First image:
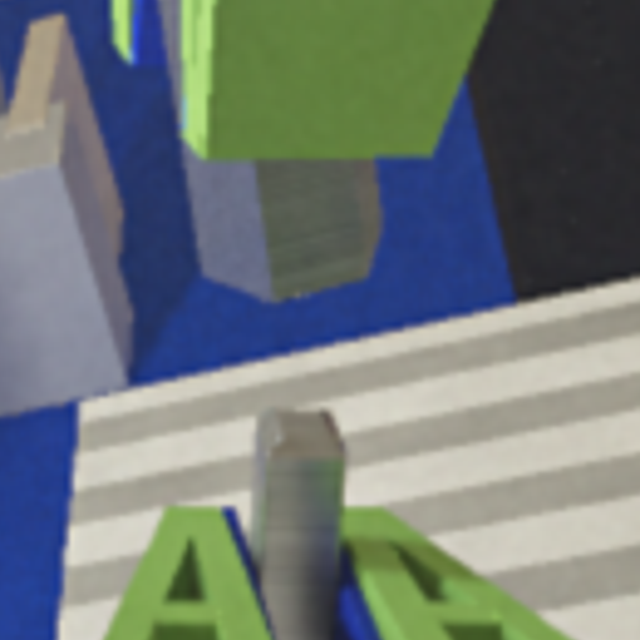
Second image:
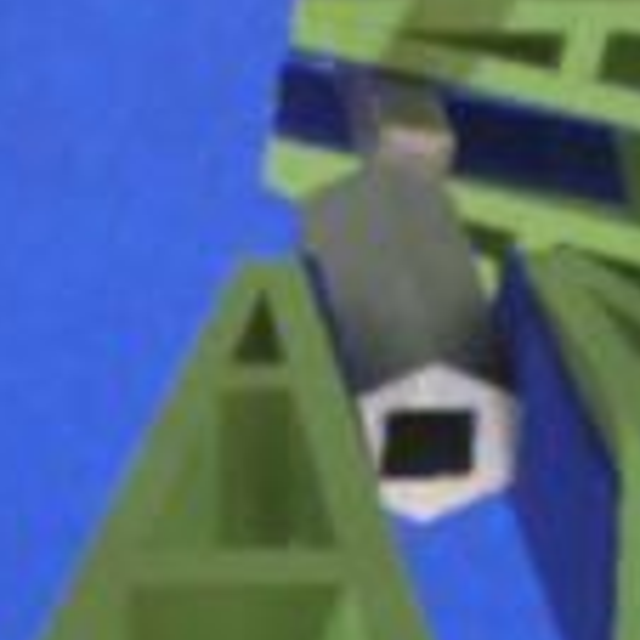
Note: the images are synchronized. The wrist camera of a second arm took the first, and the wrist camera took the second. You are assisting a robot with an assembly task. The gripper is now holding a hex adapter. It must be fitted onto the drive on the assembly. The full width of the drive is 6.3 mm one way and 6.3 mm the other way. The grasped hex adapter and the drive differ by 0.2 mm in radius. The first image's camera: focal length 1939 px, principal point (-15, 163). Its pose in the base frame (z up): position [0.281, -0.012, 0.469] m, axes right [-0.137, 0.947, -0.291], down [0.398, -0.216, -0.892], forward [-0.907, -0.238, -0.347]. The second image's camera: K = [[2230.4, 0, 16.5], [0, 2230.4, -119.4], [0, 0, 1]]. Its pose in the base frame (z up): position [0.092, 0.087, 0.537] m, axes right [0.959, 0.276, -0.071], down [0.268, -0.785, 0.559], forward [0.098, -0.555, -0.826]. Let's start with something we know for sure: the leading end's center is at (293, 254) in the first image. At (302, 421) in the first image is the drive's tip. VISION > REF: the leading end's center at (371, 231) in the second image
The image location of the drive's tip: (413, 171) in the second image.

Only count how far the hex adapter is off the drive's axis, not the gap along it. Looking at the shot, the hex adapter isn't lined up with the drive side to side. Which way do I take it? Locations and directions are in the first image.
Right
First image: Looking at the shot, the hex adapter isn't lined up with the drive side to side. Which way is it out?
Left
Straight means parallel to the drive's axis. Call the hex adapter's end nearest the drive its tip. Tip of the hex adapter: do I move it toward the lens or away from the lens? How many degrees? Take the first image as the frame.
Toward the lens, 7°
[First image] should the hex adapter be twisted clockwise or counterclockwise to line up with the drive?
clockwise
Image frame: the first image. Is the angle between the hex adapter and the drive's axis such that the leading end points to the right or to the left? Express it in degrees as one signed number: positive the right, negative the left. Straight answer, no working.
10
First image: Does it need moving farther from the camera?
No.
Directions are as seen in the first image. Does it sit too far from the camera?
Yes.
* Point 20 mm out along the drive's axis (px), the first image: (318, 180)
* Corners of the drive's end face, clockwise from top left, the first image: (264, 405), (330, 405), (341, 438), (273, 438)
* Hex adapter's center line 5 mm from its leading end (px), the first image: (285, 198)
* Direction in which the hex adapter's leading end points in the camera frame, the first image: [0.19, 0.88, 0.43]
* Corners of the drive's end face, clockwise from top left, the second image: (389, 139), (449, 148), (436, 203), (376, 194)
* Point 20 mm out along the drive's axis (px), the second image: (451, 282)
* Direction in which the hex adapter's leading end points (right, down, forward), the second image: [-0.03, -0.48, 0.88]
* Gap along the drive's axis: 12 mm
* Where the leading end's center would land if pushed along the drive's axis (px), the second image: (353, 169)
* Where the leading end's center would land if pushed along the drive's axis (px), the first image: (284, 390)
